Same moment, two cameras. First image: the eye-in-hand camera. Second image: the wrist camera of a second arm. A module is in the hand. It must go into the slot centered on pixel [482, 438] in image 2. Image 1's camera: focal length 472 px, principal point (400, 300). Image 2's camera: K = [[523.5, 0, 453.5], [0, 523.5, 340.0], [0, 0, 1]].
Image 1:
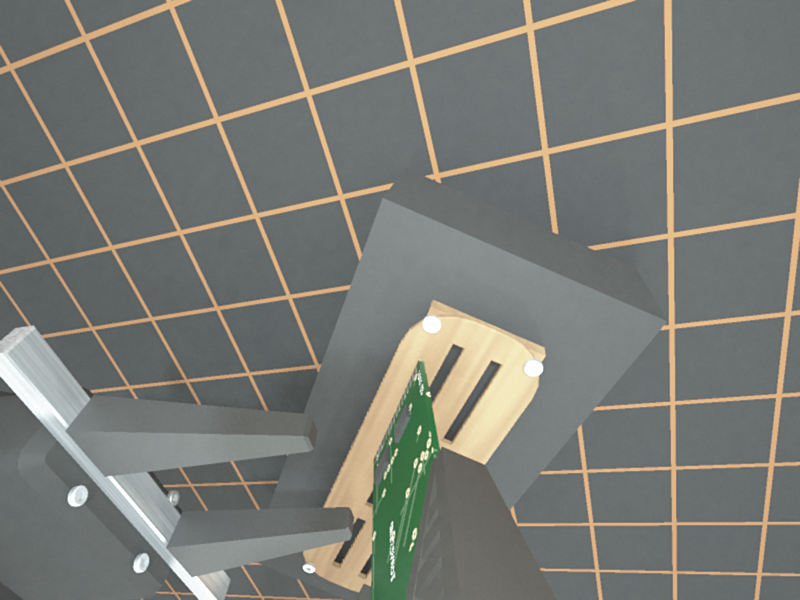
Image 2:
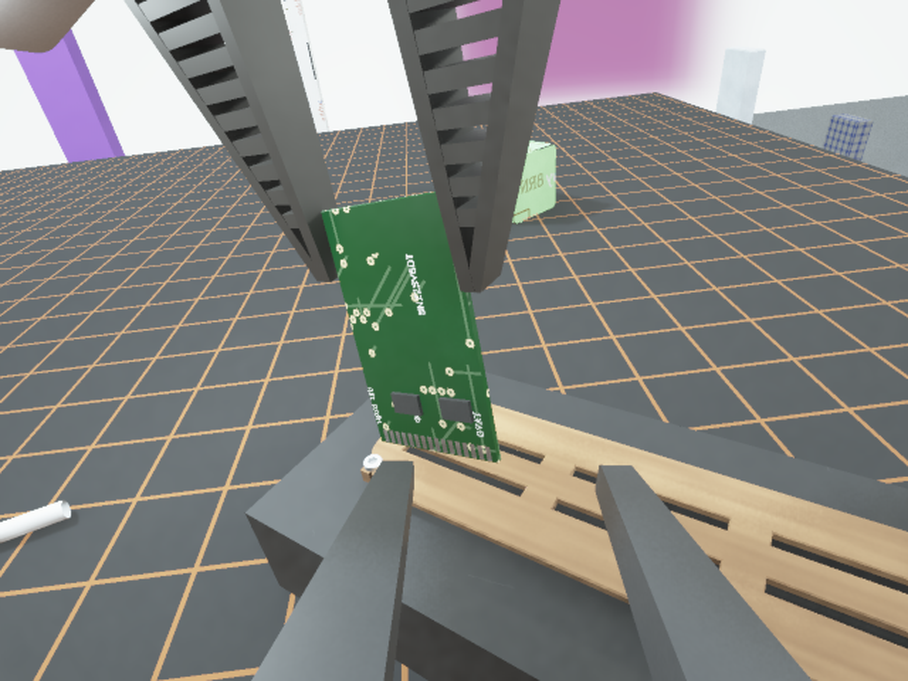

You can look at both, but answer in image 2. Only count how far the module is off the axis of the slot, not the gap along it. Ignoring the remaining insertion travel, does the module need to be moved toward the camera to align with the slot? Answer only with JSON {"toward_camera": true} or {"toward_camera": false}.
{"toward_camera": false}

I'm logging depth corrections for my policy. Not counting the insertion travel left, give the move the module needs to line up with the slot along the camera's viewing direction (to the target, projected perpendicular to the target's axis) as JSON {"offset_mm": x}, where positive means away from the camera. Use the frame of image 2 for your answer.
{"offset_mm": 16.9}

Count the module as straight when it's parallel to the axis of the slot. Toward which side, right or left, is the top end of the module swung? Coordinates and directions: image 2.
left

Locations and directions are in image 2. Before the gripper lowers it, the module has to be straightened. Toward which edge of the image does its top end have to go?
Right

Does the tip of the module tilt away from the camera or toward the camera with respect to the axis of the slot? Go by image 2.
toward

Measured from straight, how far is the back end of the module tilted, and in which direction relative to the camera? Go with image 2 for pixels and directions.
14°, away from the camera
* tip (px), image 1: (397, 411)
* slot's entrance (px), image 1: (469, 406)
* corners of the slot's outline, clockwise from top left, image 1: (491, 360), (502, 365), (451, 445), (441, 441)
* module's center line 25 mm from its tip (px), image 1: (401, 475)
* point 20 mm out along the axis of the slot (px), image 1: (465, 456)
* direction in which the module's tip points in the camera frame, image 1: [-0.04, -0.36, 0.93]
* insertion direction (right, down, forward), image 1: [0.19, -0.48, 0.86]
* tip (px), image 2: (437, 450)
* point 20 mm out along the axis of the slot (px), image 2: (477, 381)
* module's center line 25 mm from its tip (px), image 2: (415, 353)
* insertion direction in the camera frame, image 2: [0.10, 0.84, 0.54]
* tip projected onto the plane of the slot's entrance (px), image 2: (443, 490)
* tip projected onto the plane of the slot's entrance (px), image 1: (406, 379)
